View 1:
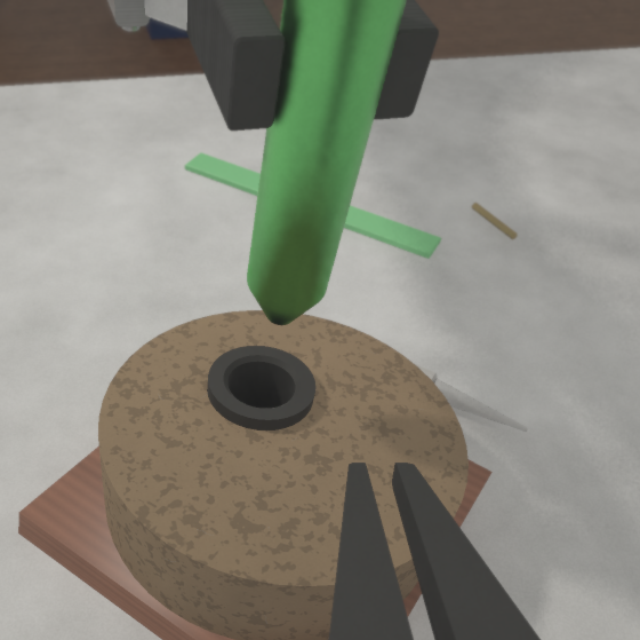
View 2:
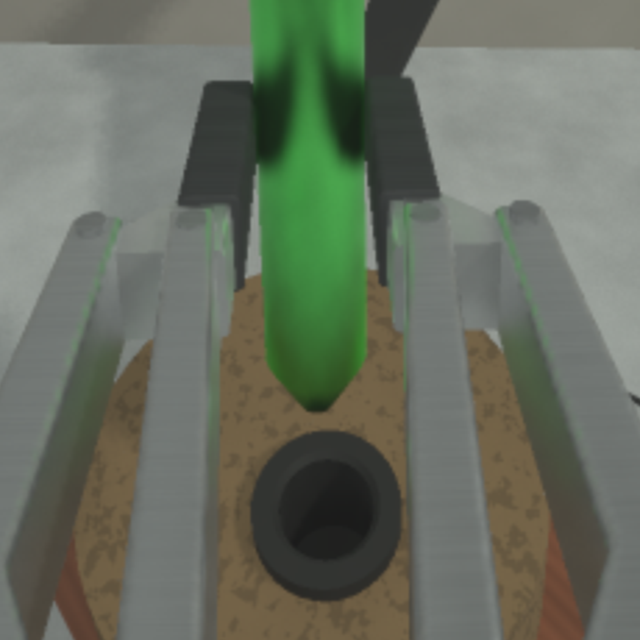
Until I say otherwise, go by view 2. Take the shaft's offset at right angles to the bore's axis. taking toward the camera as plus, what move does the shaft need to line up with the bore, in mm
+5 mm
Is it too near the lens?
No
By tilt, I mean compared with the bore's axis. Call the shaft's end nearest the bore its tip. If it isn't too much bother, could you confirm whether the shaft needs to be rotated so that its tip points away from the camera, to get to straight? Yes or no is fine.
Yes
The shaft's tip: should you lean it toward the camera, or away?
away
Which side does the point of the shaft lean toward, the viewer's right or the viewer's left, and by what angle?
The viewer's left, 3°
